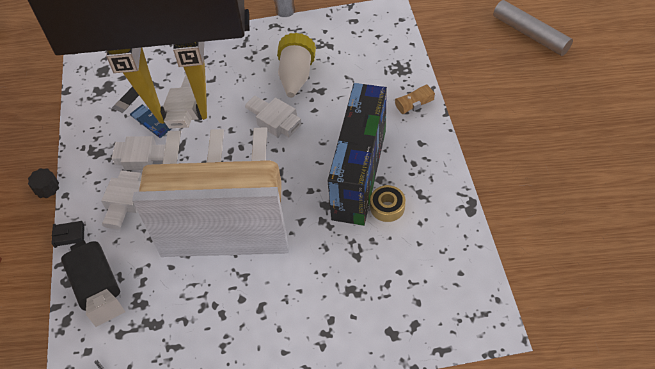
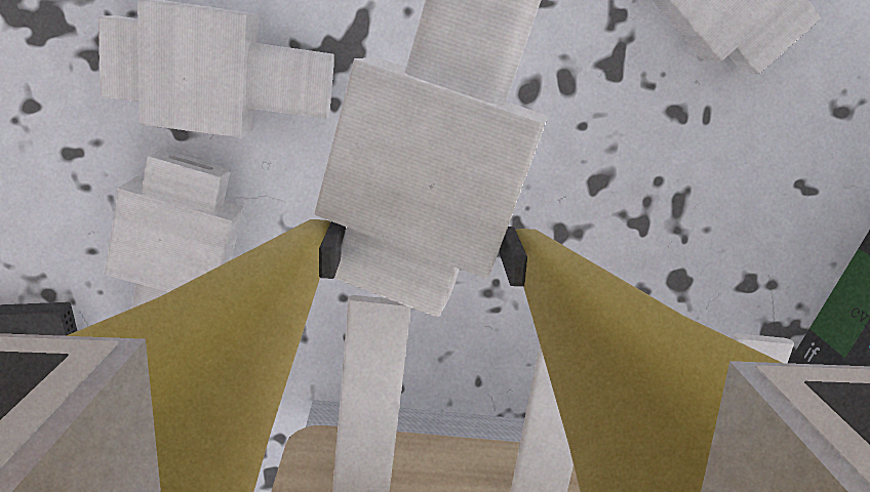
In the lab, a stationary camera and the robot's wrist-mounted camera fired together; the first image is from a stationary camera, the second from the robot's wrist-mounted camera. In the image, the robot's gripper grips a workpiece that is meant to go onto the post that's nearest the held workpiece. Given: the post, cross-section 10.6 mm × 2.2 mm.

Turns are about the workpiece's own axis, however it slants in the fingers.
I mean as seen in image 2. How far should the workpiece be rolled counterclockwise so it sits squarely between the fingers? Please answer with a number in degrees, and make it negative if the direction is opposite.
+13
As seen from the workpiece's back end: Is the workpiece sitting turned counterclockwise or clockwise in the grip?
Clockwise
